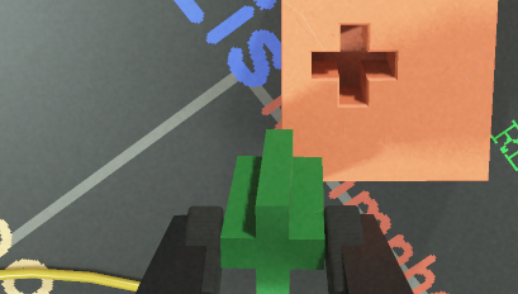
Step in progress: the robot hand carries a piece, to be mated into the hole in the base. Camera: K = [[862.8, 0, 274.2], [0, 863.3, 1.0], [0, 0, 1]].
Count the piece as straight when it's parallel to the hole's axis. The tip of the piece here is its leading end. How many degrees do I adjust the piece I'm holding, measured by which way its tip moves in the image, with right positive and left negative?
-3°

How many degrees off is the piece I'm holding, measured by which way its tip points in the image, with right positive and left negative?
3°

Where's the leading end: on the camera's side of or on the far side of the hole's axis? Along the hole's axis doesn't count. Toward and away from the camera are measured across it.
Far side

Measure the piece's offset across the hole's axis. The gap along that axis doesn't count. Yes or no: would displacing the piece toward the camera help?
Yes

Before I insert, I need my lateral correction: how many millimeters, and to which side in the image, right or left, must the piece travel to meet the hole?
20.4 mm, right

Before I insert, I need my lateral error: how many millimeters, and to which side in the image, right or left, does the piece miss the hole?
20.4 mm, left

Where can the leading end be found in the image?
(279, 169)

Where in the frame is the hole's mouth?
(353, 65)

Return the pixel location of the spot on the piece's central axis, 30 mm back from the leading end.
(274, 232)

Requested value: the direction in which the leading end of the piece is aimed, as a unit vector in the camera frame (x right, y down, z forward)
[0.04, -0.22, 0.97]

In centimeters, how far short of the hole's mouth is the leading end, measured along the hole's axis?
0.99 cm

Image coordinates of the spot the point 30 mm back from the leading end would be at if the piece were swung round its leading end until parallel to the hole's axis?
(281, 232)

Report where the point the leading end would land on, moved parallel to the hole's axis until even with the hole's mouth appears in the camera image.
(279, 151)
